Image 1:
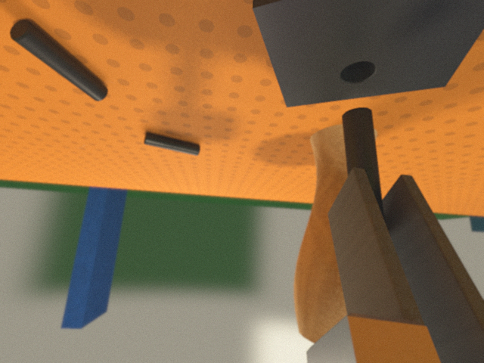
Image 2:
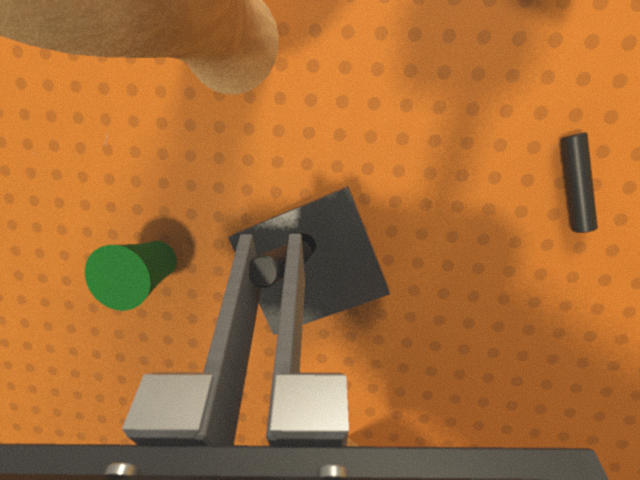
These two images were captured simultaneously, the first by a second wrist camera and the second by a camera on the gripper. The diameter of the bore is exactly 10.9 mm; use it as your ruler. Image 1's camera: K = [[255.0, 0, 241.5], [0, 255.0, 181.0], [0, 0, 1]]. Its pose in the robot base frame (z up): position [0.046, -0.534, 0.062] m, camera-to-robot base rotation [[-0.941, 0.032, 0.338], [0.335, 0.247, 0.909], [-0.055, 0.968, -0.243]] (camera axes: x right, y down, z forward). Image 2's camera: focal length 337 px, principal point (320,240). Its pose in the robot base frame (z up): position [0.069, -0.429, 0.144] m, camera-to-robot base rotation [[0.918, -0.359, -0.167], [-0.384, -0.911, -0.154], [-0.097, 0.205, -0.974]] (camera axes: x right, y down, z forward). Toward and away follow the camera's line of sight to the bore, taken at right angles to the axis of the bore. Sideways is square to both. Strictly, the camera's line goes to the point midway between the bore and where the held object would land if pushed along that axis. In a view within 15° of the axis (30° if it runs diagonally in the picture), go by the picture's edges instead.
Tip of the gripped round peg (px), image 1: (356,112)
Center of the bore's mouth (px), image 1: (357,73)
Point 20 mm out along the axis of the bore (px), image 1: (361,127)
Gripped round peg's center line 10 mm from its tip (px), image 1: (359,141)
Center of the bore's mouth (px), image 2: (303,246)
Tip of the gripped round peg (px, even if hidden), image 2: (300,251)
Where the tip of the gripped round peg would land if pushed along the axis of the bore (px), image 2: (305,244)
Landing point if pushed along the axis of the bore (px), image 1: (354,74)
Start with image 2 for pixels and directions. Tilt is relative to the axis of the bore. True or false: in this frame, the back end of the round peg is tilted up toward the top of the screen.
True
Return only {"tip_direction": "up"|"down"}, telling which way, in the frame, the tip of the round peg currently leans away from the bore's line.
{"tip_direction": "down"}
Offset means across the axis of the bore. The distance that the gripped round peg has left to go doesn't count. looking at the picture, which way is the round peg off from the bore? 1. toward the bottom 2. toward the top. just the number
2
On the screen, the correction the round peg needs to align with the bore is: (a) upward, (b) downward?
(b) downward
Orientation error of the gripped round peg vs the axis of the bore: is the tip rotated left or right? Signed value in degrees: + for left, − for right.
-6
